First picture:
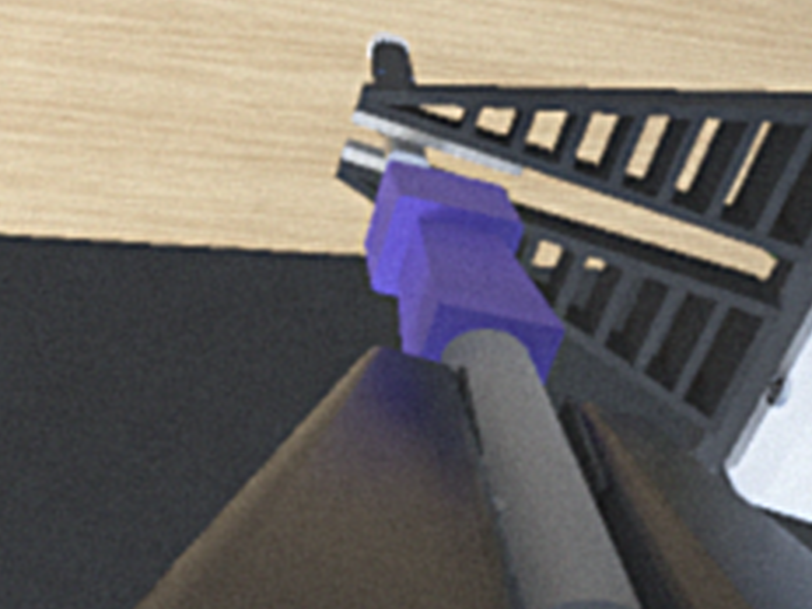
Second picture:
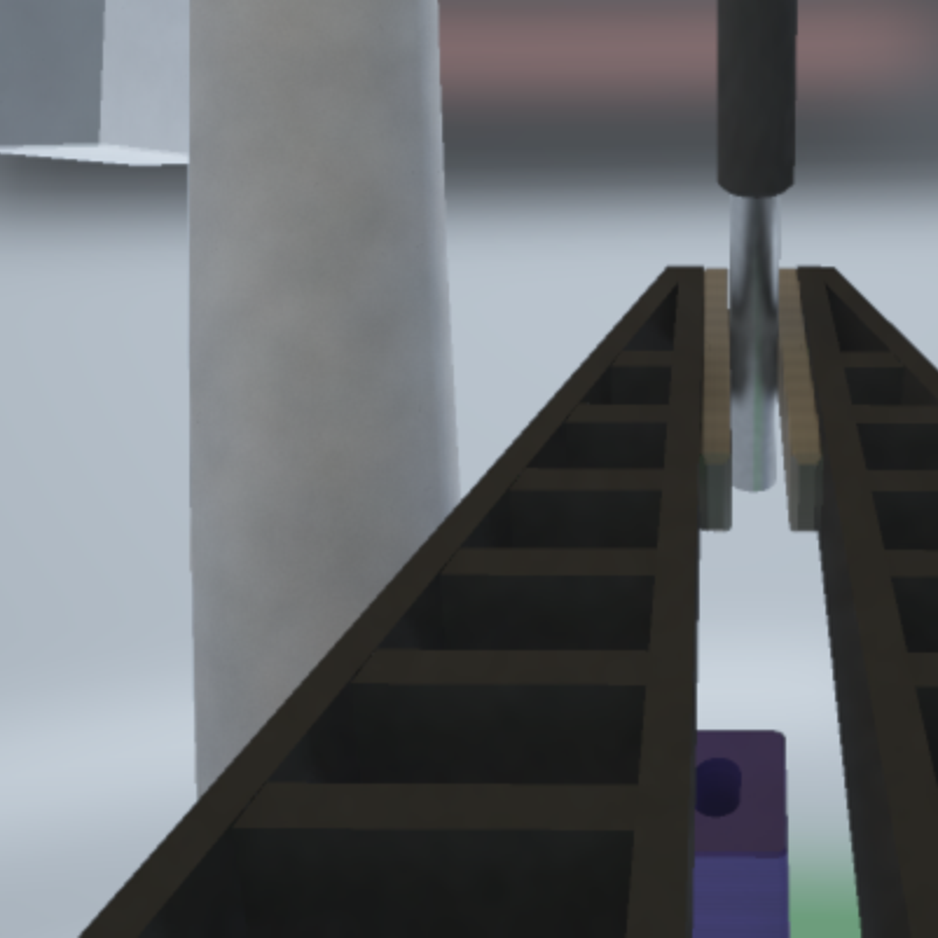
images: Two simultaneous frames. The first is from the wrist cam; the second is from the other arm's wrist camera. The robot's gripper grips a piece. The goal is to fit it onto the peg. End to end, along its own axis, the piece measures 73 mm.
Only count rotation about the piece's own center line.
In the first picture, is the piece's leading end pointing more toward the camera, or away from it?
away
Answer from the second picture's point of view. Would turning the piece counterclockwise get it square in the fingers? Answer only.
yes
